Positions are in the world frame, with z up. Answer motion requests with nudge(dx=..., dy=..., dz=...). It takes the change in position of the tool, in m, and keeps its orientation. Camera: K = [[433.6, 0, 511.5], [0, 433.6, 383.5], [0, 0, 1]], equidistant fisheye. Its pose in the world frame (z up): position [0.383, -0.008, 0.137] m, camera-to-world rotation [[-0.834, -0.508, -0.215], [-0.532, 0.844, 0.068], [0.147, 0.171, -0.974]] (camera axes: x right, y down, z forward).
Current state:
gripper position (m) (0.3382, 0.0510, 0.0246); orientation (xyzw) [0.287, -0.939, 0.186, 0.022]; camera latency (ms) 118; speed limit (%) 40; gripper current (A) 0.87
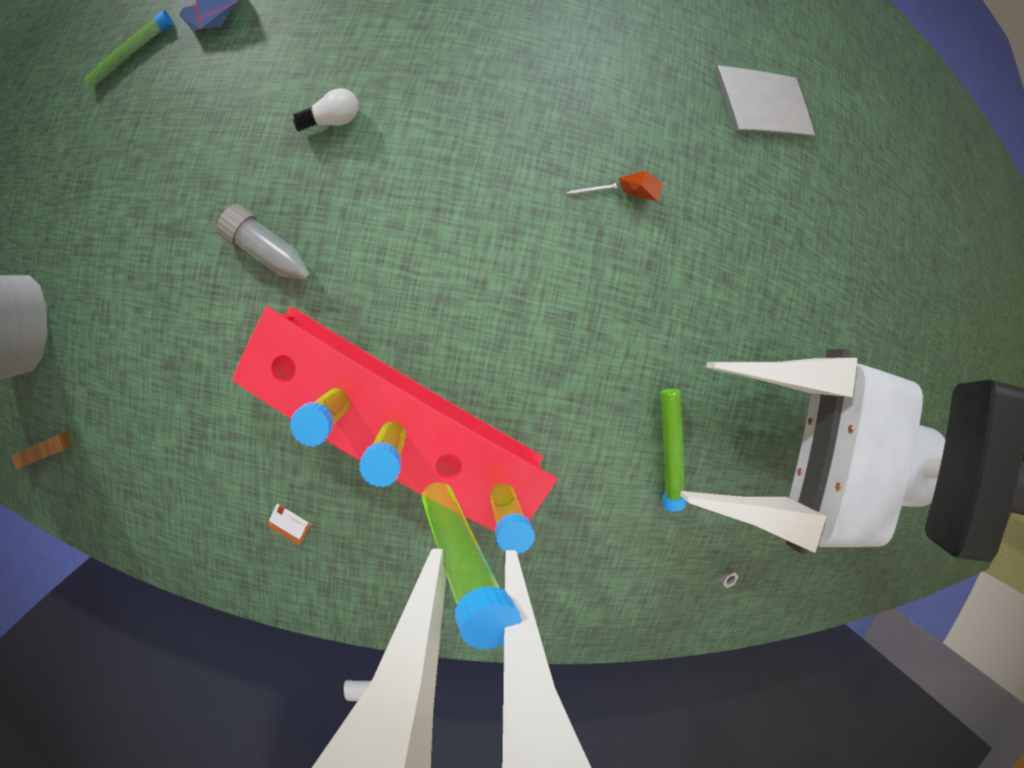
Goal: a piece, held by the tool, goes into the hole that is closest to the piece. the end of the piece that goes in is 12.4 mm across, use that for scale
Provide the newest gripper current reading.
0.87 A

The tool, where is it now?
(0.3382, 0.0510, 0.0246)

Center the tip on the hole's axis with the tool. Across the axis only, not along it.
nudge(dx=-0.0051, dy=-0.0009, dz=0.0000)
